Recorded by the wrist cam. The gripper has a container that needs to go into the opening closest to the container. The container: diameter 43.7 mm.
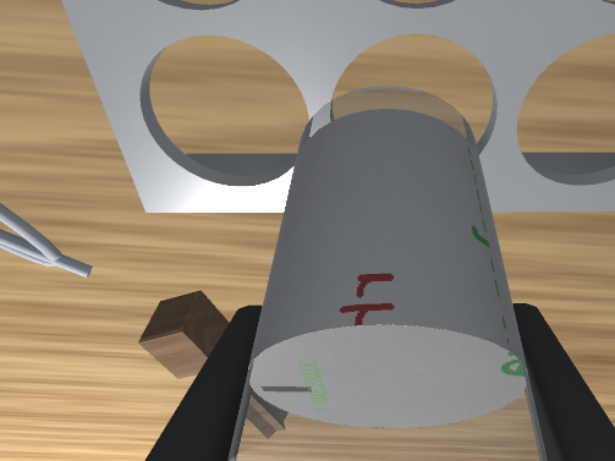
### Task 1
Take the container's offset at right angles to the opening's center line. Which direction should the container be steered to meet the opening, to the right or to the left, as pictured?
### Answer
It should be steered to the right.

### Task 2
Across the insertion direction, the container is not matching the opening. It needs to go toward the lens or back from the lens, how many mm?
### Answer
Toward the lens, 4 mm.

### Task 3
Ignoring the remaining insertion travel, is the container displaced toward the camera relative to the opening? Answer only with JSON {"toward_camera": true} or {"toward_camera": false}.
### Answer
{"toward_camera": false}

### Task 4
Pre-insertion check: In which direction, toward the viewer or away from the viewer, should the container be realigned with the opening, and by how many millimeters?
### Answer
Toward the viewer, 4 mm

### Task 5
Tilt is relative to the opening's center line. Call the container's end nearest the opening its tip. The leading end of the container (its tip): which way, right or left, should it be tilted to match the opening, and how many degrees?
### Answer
Left, 2°

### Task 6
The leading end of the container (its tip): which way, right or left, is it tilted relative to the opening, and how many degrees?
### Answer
Right, 2°

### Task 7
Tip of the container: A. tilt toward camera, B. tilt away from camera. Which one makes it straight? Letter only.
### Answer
B

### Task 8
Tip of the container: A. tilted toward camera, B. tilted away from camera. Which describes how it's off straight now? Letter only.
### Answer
A

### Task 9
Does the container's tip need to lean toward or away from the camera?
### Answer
It needs to lean away from the camera.
